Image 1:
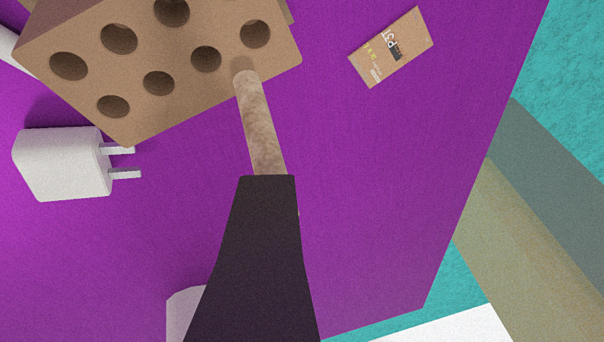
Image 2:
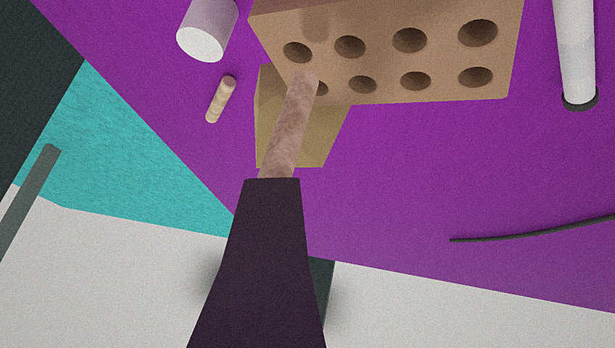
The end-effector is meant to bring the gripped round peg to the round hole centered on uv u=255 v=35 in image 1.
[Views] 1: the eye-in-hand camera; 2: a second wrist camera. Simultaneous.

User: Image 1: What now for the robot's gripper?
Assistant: Swing the gripped round peg's back end 8 degrees closer to the camera, pivoting on its tip. Move the gripped round peg 8 mm right and 6 mm closer to the camera. Then push it straight in.
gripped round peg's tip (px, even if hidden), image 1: (246, 78)
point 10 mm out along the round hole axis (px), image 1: (259, 48)
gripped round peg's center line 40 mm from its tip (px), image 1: (267, 162)
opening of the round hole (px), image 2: (297, 54)
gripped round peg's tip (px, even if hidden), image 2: (306, 78)
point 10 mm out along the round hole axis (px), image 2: (292, 72)
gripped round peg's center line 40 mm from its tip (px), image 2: (278, 165)
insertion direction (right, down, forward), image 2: [0.21, -0.89, 0.40]
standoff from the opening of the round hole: 18 mm
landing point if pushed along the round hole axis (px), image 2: (315, 43)
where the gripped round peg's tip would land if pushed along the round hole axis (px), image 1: (239, 54)
